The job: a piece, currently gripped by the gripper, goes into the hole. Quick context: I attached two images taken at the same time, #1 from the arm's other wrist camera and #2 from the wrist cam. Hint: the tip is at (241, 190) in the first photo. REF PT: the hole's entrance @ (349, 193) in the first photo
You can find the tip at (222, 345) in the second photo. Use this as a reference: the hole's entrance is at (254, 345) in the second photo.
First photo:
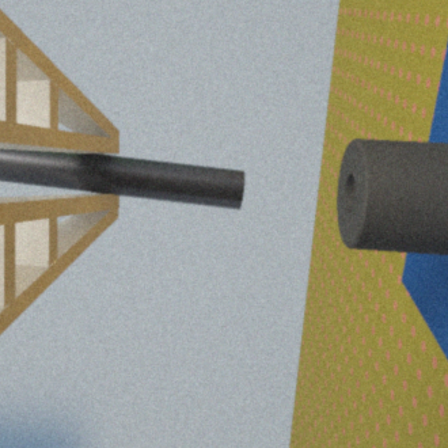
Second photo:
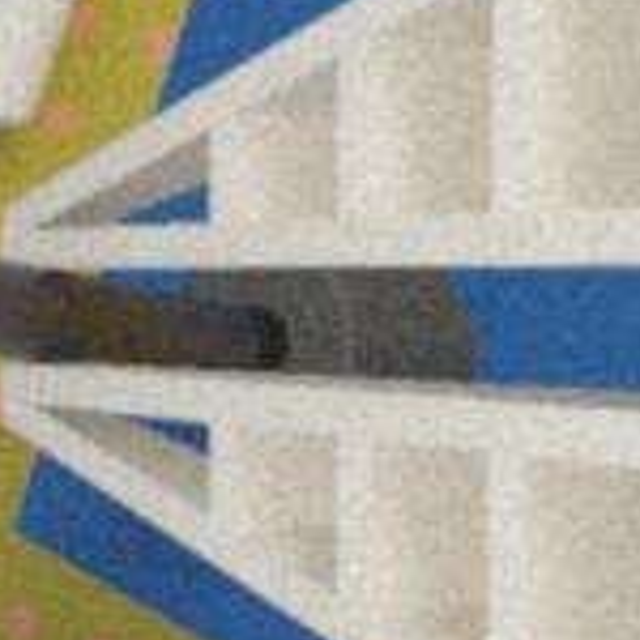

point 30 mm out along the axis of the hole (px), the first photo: (182, 183)
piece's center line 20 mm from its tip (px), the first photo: (124, 176)
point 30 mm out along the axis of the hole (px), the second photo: (54, 335)
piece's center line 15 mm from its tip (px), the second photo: (119, 328)
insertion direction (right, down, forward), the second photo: [0.58, 0.02, 0.82]
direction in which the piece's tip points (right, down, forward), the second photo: [0.55, 0.08, 0.83]
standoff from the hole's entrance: 20.1 mm
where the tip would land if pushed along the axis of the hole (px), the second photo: (345, 351)
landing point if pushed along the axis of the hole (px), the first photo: (364, 197)

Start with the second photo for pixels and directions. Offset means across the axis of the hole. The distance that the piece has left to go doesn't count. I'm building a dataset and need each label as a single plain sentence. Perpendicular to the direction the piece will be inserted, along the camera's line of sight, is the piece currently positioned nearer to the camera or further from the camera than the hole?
It is positioned nearer to the camera.

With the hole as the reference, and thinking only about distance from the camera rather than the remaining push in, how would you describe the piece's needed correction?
Further from the camera

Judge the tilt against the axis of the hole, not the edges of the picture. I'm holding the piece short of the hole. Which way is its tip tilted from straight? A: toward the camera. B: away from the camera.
B

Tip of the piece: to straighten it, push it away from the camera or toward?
Toward

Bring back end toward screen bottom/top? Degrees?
Toward screen bottom, 4°

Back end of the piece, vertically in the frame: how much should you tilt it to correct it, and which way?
4°, down

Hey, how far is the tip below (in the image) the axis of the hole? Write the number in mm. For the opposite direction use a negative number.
0.2
